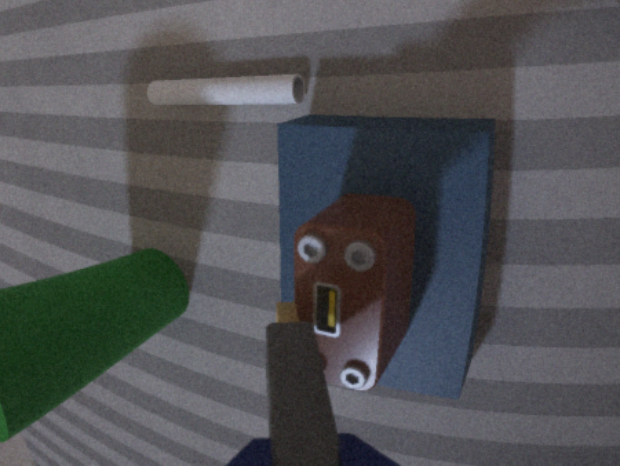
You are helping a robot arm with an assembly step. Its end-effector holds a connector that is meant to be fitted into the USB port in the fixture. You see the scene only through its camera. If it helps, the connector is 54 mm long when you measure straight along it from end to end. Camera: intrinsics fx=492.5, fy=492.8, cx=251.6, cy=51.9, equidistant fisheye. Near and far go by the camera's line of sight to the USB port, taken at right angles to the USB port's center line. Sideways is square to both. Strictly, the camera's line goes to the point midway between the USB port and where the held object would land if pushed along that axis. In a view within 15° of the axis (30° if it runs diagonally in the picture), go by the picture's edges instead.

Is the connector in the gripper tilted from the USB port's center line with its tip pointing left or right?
Left
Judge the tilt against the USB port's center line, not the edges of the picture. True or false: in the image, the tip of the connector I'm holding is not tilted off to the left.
False
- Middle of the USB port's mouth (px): [326, 310]
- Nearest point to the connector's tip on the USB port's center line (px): [322, 314]
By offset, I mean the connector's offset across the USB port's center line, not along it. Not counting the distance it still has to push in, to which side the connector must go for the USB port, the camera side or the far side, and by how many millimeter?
To the camera side, 9.4 mm.
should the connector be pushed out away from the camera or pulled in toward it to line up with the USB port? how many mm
pulled in toward the camera, 9.4 mm
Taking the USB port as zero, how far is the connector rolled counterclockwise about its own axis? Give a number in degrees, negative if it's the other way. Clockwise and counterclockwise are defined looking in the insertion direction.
-1
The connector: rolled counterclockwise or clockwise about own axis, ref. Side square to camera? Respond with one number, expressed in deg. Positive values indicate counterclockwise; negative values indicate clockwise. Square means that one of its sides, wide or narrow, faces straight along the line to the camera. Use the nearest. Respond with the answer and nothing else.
-6
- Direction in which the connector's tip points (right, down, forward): [0.00, -0.01, 1.00]
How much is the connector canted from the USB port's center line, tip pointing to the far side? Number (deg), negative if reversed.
20
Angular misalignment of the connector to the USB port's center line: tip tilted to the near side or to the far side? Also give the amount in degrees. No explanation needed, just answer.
Far side, 20°
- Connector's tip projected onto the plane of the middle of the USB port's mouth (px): [290, 318]
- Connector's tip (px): [285, 322]
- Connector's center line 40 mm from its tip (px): [300, 437]
